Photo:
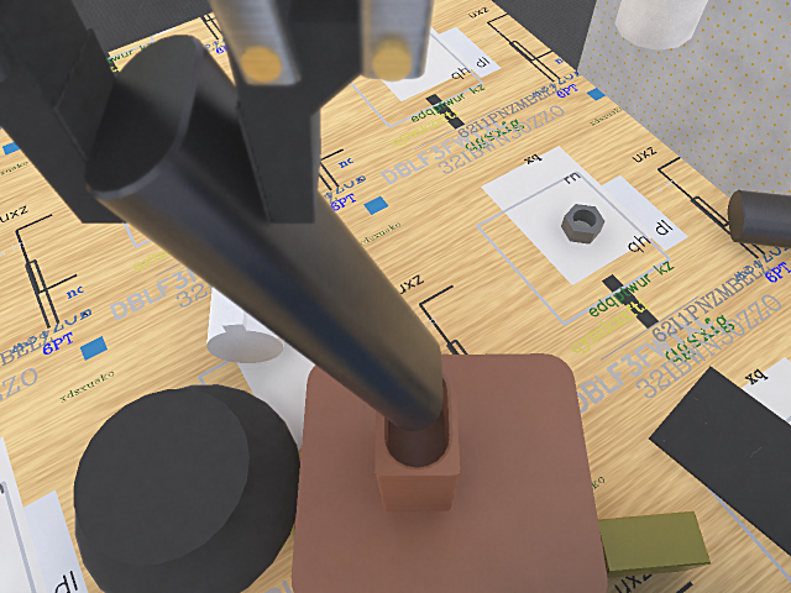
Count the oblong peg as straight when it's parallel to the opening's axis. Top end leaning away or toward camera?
toward
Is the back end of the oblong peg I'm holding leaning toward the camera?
Yes.
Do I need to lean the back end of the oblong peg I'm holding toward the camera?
No.
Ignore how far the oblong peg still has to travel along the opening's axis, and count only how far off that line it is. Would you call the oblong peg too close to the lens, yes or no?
No
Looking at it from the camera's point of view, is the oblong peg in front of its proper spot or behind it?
behind
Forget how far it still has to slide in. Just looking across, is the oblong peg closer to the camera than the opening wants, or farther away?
farther away
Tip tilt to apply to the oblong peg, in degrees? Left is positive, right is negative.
+20°
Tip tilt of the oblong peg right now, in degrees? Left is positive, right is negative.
-20°
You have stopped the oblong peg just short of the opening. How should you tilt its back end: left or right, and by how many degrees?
Right, 20°
